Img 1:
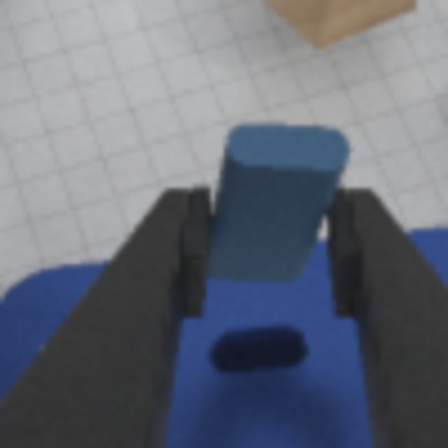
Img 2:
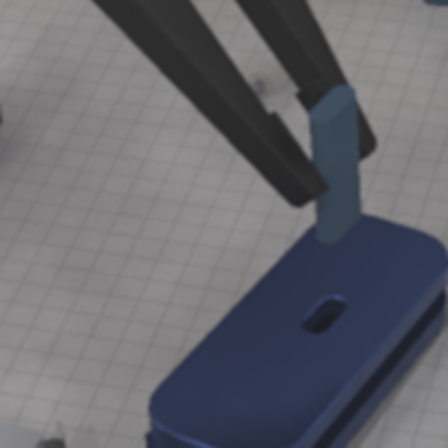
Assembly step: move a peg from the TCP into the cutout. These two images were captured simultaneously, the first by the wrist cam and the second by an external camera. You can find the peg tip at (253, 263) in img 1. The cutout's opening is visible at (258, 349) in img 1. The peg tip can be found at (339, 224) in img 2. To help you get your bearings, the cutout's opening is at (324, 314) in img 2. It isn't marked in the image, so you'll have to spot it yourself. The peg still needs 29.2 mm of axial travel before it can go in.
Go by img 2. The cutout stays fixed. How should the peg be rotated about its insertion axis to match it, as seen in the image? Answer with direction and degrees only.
counterclockwise 6 degrees

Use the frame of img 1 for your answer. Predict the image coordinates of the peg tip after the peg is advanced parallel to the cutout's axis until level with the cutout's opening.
(256, 327)

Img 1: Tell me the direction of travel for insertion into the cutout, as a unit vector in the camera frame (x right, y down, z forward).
[0.01, 0.42, 0.91]

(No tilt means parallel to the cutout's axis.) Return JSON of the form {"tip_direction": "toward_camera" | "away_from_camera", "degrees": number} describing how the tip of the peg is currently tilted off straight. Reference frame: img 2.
{"tip_direction": "away_from_camera", "degrees": 7}

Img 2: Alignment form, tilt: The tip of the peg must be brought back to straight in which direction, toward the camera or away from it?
The tip must be brought back 7° toward the camera.

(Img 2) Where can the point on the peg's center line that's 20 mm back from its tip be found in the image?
(335, 161)

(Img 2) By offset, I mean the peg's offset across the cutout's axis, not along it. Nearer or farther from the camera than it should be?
nearer

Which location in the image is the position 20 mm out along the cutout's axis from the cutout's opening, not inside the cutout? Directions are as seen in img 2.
(325, 250)

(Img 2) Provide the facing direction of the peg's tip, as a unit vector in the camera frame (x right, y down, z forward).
[0.04, 0.66, 0.75]

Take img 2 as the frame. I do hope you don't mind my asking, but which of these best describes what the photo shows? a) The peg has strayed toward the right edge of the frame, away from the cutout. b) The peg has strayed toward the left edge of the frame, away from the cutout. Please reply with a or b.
a

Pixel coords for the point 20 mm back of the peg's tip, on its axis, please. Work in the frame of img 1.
(270, 206)

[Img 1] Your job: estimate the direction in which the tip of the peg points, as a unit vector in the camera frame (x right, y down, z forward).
[-0.12, 0.43, 0.89]

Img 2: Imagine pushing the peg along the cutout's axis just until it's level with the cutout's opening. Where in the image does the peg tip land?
(337, 319)
